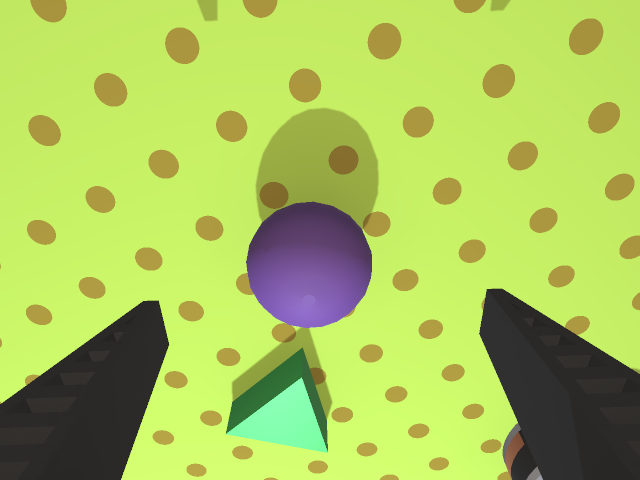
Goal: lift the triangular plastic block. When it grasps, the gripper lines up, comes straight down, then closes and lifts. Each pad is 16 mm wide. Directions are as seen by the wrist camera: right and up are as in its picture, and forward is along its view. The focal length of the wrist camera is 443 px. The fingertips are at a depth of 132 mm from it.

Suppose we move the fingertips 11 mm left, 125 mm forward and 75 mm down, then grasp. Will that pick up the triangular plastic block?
Yes.

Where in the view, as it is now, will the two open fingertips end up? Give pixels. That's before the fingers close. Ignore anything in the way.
[221, 411] and [385, 406]

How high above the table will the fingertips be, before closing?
14 mm

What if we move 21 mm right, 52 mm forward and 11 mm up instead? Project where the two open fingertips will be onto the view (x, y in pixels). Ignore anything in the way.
[258, 273] and [487, 265]

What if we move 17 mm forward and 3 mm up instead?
[182, 303] and [463, 294]

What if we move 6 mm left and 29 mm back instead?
[94, 346] and [501, 332]
